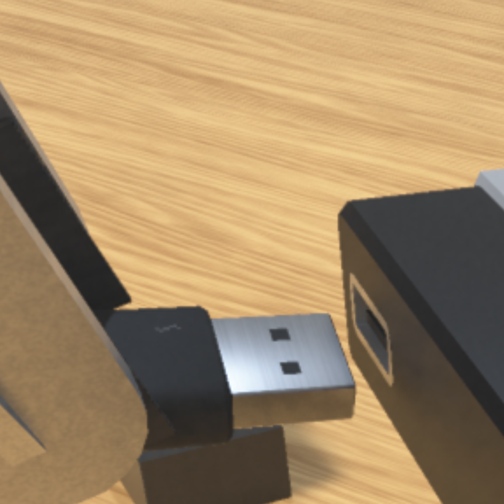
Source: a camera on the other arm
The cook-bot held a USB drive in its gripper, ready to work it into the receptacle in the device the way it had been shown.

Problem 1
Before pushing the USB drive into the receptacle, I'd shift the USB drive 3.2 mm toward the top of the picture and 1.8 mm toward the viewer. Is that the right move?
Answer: Not yet. Tilt the USB drive's back end 5° toward the bottom of the picture, pivoting on its leading end. Roll it 13° anticlockwise, as seen from its back end. Then make that move, and push it straight in.
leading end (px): (341, 364)
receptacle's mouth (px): (371, 328)
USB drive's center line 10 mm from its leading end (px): (239, 371)
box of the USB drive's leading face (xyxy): [327, 311, 357, 420]
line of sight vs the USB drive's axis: 78°
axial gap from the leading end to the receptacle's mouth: 3.2 mm
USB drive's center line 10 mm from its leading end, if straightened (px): (241, 381)
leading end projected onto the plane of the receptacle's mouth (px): (373, 359)
